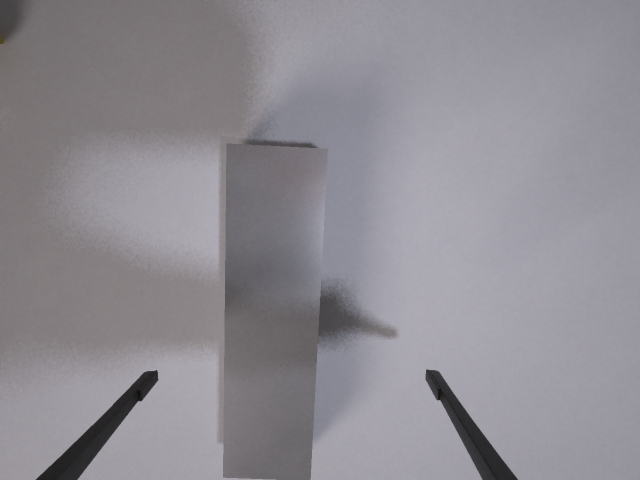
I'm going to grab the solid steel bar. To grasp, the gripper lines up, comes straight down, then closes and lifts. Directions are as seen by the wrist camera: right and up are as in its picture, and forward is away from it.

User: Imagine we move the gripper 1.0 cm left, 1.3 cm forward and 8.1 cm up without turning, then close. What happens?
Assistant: It swings in the fingers, since they grip too far from its center of mass.

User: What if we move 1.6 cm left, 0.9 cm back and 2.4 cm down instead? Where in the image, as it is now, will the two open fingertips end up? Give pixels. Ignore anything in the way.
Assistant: (105, 448) and (389, 447)

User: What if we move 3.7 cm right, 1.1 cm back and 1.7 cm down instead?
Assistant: (246, 433) and (535, 432)

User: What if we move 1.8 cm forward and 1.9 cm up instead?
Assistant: (175, 316) and (414, 316)

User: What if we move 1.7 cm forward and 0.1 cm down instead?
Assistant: (174, 364) and (414, 364)
